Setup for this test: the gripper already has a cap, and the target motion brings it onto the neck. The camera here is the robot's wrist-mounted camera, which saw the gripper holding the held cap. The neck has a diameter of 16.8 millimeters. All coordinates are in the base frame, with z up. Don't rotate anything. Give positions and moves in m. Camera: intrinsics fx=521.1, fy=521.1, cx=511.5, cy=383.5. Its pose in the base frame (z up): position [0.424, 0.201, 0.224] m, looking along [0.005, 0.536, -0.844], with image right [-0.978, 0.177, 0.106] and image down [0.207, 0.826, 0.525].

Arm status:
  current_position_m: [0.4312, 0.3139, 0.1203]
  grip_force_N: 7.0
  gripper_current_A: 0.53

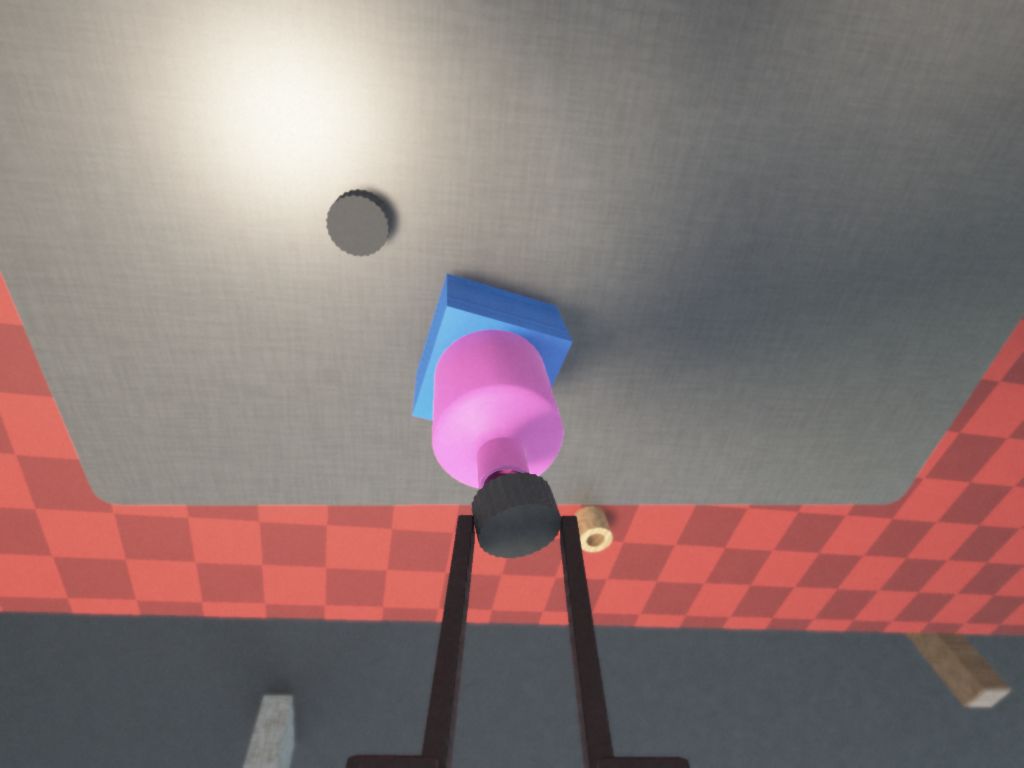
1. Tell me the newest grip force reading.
7.0 N
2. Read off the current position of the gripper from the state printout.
[0.4312, 0.3139, 0.1203]
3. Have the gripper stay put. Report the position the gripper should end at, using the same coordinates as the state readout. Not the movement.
[0.4312, 0.3139, 0.1203]
